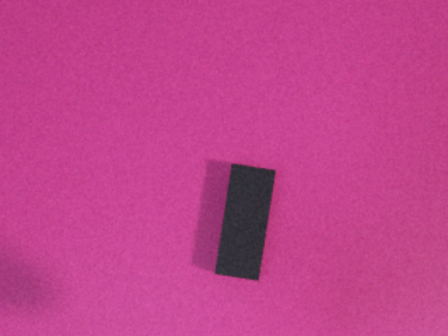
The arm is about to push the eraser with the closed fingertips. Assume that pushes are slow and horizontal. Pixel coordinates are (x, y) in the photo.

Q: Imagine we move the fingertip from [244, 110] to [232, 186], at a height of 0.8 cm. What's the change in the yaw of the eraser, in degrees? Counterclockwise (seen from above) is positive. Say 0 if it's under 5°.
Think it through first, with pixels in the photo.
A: In the photo, it goes mostly down.
The center of mass is at [245, 223].
The push's line passes left of the center of mass.
Pushing down, left of the center of mass, turns it counterclockwise.
Answer: 11
